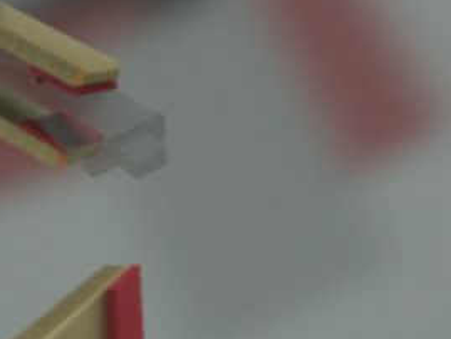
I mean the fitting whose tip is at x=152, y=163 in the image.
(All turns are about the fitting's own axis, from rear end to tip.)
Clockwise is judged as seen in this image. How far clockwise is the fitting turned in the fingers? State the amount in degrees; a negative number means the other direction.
-22.3

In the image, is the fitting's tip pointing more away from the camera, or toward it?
toward
